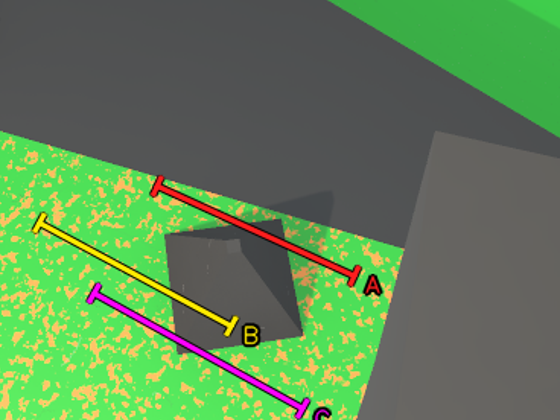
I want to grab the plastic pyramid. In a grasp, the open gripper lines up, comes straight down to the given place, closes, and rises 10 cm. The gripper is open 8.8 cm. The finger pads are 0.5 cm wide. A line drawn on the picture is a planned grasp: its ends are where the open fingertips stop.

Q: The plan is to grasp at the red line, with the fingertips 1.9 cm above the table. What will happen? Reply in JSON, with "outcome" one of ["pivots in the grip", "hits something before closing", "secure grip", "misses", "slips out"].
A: {"outcome": "slips out"}
